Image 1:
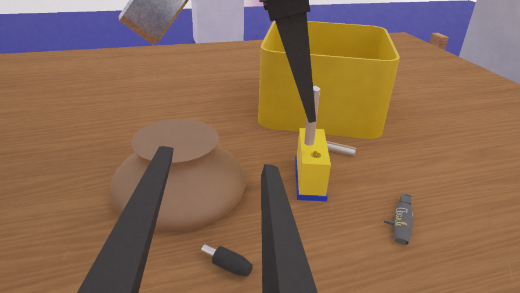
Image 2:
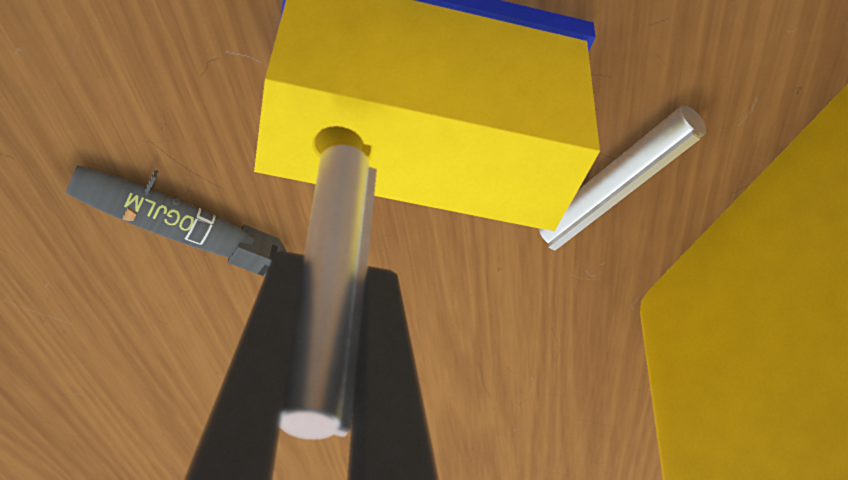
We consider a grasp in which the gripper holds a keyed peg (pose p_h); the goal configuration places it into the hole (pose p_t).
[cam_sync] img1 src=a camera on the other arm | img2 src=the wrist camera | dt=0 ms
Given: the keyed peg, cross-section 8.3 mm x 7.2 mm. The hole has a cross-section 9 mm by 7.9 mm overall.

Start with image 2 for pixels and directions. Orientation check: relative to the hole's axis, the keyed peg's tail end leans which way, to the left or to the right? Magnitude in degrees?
Right, 1°
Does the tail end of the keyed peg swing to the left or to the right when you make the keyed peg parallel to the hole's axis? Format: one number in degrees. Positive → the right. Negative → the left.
-1
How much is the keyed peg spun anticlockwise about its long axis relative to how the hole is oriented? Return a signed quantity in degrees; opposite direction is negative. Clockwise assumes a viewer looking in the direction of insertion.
-11
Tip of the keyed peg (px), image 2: [344, 161]
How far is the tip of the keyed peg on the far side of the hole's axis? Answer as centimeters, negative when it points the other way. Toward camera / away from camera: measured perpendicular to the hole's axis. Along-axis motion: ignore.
-0.57
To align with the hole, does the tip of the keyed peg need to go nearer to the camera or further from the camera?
Further
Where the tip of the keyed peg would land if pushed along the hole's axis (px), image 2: [351, 121]
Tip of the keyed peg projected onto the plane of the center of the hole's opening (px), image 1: [307, 153]
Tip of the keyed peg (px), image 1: [309, 143]
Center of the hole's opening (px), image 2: [338, 146]
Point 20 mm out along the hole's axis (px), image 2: [322, 243]
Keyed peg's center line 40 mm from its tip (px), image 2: [311, 405]
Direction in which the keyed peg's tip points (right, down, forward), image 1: [-0.03, 0.86, 0.51]
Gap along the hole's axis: 0.87 cm
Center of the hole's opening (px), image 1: [315, 154]
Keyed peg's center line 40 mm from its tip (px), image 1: [314, 91]
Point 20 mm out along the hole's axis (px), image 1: [318, 130]
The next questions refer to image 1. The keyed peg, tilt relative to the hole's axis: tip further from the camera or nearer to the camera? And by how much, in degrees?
Nearer, 1°
